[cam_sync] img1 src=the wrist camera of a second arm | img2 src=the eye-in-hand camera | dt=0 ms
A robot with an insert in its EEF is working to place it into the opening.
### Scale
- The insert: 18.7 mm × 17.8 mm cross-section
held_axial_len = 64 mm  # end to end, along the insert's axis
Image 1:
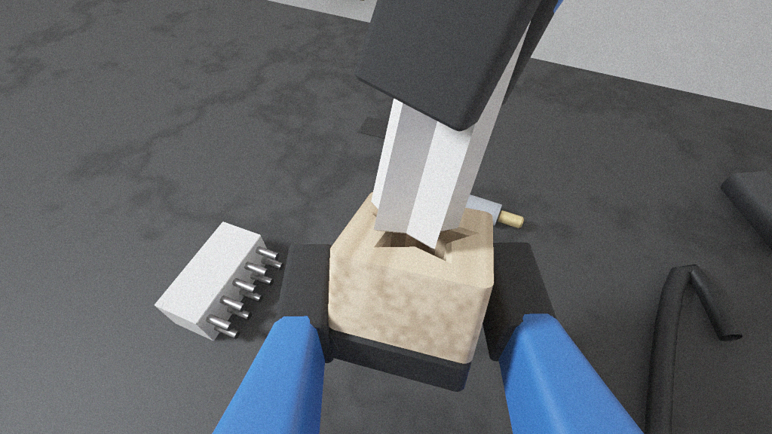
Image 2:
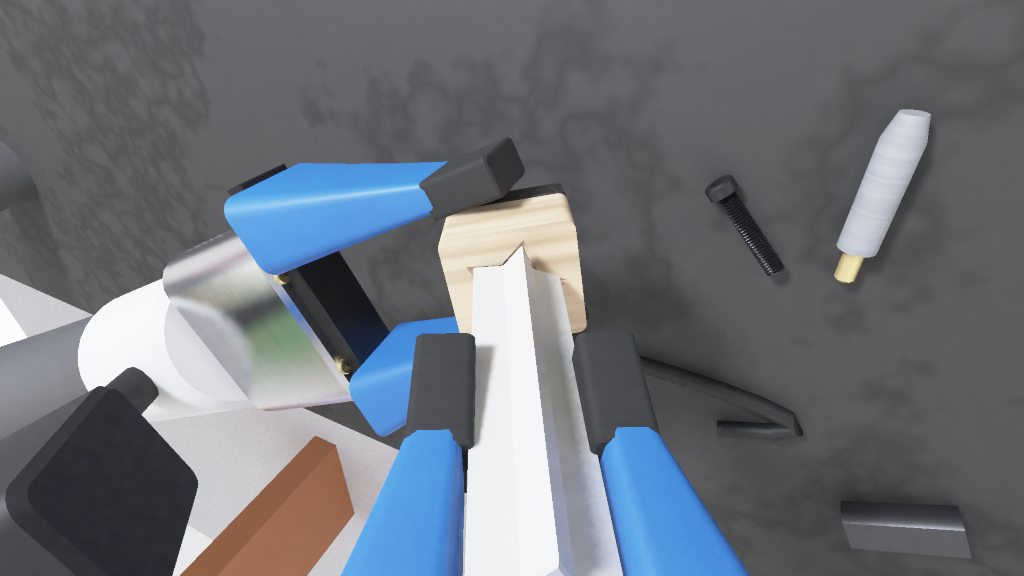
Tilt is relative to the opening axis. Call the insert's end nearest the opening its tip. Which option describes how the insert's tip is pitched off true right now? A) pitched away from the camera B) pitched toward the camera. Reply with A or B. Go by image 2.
B
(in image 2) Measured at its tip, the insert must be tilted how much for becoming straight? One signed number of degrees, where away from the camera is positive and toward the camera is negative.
+6°
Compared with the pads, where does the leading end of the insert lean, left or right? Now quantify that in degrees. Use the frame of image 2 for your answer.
0°
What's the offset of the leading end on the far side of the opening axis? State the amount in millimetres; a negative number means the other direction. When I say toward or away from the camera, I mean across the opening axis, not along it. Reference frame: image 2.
-2.2
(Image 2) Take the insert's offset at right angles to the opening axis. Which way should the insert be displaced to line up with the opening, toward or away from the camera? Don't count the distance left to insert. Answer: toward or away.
away
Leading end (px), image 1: (410, 222)
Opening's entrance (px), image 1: (420, 230)
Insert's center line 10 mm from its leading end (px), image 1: (423, 176)
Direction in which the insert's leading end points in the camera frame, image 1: [-0.20, 0.86, 0.46]
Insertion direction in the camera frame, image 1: [-0.09, 0.89, 0.46]
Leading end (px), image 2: (514, 282)
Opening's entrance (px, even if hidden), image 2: (515, 288)
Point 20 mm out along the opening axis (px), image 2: (516, 341)
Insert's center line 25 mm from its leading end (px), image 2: (521, 363)
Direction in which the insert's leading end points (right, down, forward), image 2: [-0.03, -0.59, 0.81]
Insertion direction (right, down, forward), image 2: [0.01, -0.49, 0.87]
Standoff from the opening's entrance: 1.2 mm
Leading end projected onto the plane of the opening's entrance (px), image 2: (514, 279)
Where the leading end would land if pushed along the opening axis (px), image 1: (410, 227)
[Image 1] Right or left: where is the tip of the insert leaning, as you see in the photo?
left
